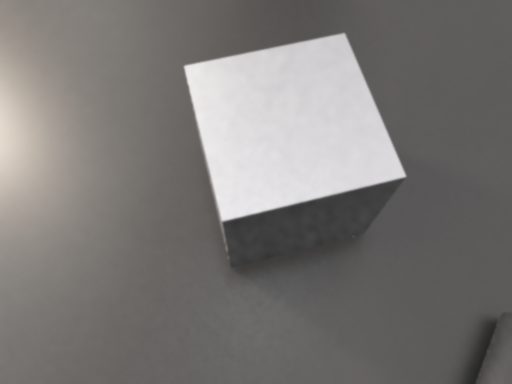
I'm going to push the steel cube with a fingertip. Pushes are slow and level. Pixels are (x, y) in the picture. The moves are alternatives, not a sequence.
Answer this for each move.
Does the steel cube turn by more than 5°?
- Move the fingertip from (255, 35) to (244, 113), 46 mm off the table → Yes
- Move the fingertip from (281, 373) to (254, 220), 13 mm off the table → Yes
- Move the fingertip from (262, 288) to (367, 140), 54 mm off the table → Yes
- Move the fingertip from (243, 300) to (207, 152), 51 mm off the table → Yes
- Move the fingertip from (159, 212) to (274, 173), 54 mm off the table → Yes
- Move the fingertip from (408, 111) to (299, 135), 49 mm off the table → No
